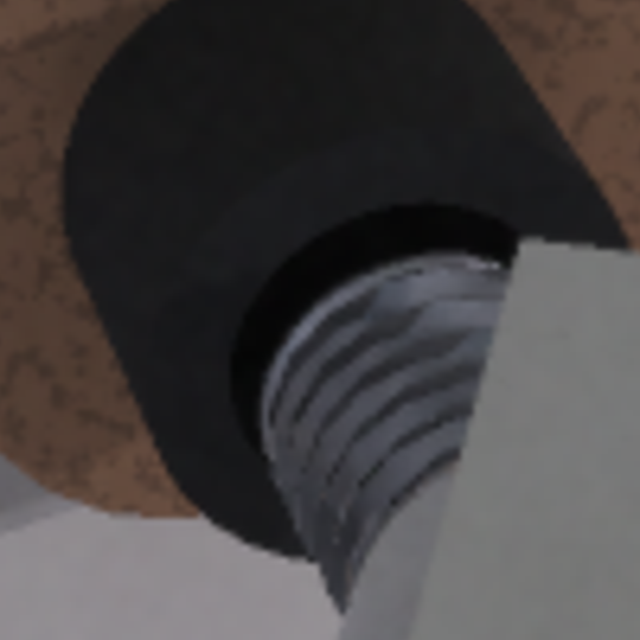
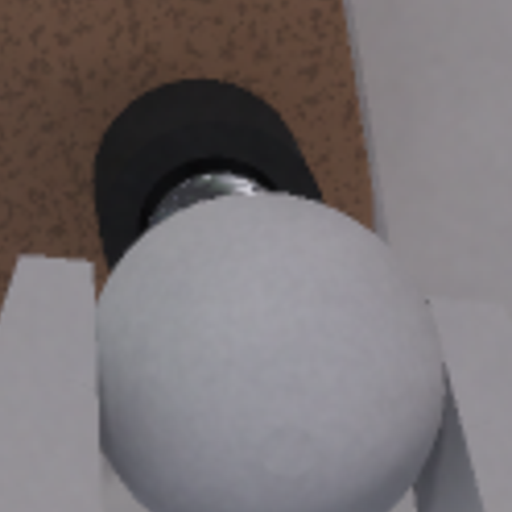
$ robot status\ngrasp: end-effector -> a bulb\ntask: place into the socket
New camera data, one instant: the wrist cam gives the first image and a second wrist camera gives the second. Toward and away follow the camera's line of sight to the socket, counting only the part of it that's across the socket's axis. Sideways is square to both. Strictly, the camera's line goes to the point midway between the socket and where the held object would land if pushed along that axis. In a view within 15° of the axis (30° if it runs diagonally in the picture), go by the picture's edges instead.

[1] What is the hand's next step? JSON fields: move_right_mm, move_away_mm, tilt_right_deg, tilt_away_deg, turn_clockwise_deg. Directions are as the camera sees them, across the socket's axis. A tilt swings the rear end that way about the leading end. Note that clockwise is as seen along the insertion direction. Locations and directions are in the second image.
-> {"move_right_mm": 0.0, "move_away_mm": -0.1, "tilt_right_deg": 0, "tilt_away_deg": 0, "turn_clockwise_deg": 0}
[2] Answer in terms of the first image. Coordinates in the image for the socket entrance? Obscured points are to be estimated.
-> [398, 355]
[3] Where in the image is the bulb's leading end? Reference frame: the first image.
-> [412, 387]
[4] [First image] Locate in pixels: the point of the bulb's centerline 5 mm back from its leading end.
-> [450, 455]
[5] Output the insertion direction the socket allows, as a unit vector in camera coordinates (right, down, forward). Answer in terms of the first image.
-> [-0.36, -0.65, 0.67]
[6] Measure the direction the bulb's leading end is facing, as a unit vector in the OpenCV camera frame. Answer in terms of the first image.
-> [-0.36, -0.65, 0.67]
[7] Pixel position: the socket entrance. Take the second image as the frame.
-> [213, 229]
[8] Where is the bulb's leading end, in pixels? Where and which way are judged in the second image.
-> [217, 238]
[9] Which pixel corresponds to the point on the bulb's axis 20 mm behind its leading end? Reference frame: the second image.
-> [244, 319]
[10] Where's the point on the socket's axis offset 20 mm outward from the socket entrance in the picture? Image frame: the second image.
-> [239, 308]
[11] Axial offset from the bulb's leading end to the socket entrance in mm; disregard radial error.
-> 2.2 mm
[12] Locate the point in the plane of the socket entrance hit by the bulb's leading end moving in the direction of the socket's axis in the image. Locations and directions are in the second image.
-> [214, 230]
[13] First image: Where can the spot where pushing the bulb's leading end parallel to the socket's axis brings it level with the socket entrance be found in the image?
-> [396, 357]
